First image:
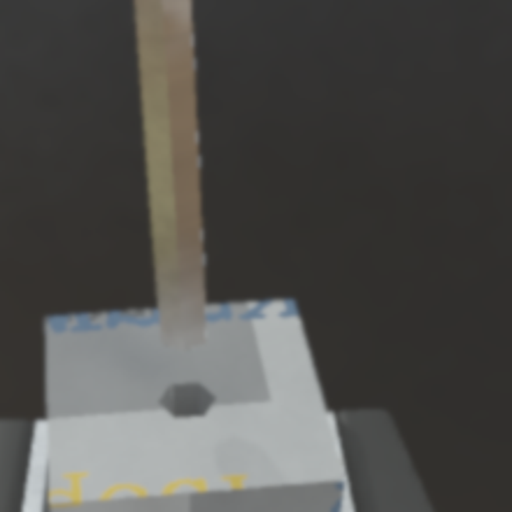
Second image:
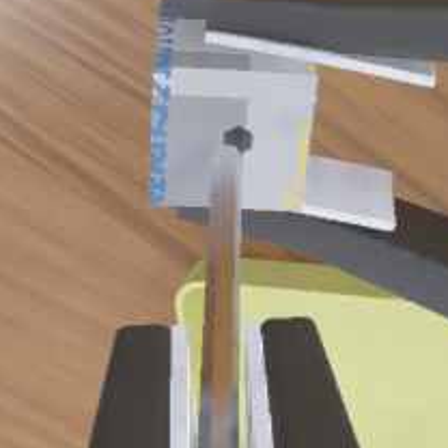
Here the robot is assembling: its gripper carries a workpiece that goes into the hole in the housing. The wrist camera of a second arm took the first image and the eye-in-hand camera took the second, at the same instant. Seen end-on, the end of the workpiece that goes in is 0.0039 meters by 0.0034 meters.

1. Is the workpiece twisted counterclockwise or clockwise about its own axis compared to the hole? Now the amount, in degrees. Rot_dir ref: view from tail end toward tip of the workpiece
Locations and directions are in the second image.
Counterclockwise, 24 degrees
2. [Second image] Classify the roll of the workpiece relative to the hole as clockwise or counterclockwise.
Counterclockwise
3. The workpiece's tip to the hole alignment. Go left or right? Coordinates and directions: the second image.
Right
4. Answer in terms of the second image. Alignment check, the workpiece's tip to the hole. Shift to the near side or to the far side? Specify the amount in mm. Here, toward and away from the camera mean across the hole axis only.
Far side, 0.2 mm
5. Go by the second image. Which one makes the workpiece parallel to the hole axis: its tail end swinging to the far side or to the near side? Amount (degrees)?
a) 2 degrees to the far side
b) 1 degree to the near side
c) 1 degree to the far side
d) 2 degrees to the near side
d
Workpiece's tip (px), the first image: (184, 338)
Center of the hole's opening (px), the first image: (187, 400)
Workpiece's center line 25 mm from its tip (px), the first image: (165, 28)
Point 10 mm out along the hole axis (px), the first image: (186, 296)
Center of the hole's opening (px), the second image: (238, 140)
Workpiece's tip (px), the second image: (227, 155)
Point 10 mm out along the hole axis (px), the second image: (240, 173)
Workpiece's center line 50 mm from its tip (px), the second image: (219, 405)
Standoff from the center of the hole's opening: 4.9 mm
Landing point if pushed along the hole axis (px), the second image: (226, 140)
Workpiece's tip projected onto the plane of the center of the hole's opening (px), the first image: (184, 386)
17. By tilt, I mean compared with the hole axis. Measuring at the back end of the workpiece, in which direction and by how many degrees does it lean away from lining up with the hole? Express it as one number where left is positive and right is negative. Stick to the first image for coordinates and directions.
+2°
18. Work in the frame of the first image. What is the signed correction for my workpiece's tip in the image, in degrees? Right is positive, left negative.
-2°
